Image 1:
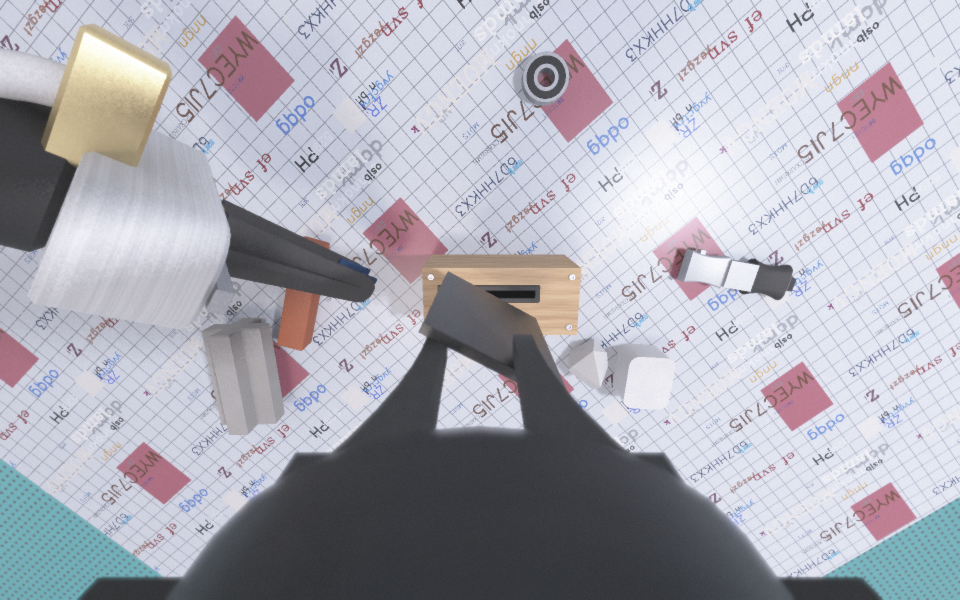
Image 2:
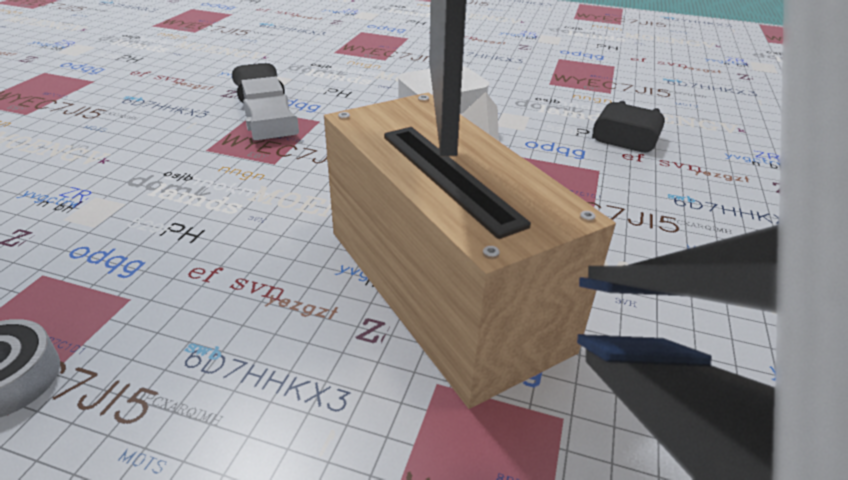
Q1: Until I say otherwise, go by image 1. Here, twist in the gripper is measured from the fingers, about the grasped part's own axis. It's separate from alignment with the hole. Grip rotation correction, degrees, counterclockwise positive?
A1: +29°
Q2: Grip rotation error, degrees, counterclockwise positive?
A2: -29°
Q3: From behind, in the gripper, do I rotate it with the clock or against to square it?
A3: against
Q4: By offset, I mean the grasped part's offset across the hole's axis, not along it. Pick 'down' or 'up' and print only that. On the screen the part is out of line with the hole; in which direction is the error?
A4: up
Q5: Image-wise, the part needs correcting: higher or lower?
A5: Lower
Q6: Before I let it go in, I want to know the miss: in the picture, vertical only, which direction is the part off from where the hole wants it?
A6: Up
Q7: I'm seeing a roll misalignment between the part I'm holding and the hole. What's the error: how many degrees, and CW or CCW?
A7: 29° CW
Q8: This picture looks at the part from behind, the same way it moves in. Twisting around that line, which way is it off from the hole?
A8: Clockwise.
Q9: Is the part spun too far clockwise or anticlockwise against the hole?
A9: clockwise
